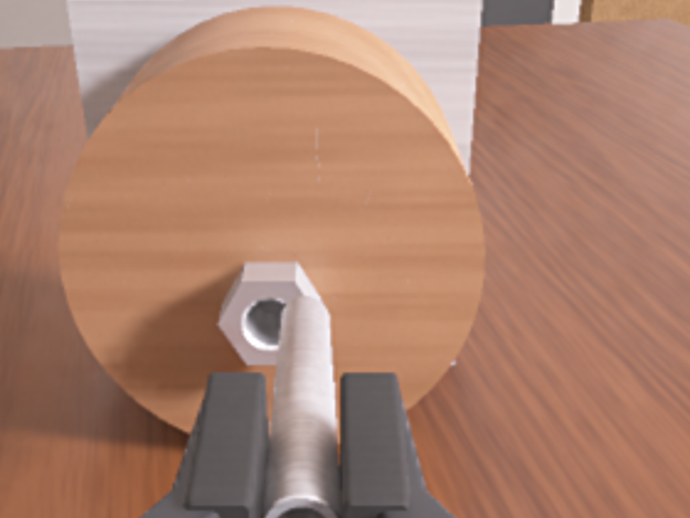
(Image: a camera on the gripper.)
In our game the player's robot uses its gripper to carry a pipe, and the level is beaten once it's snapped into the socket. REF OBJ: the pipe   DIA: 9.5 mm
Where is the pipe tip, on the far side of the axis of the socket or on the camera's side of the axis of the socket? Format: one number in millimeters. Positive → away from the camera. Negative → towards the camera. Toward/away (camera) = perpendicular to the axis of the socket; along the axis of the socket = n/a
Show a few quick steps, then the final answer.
Tip at (305, 319), socket at (270, 324)
Gap along the axis ≈ 9.3 mm
Pushed straight in, it lands at (306, 299)
Its miss has a component of 27.6 px towards the camera
Scale that way ≈ 4.36 px/mm
Offset = 27.6 / 4.36 = 6.3 mm
So: -6.3

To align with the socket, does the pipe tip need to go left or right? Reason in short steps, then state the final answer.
Tip at (305, 319), socket at (270, 324)
Gap along the axis ≈ 9.3 mm
Pushed straight in, it lands at (306, 299)
Its miss has a component of 33.4 px right
Scale that way ≈ 4.77 px/mm
Offset = 33.4 / 4.77 = 7.0 mm
So: left

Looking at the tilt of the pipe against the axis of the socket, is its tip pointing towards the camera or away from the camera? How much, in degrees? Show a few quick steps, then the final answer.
If it were straight, the pipe would be seen about 26° from end-on
It's seen about 15° from end-on
Its rear end leans 26 - 15 = 11° towards the camera, so its tip points away from the camera
So: 11 degrees away

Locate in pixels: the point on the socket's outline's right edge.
(295, 326)

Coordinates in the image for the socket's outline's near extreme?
(272, 300)

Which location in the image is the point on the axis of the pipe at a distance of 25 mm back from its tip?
(304, 356)

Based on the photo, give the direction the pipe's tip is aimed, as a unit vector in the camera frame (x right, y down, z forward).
[-0.02, -0.41, 0.91]
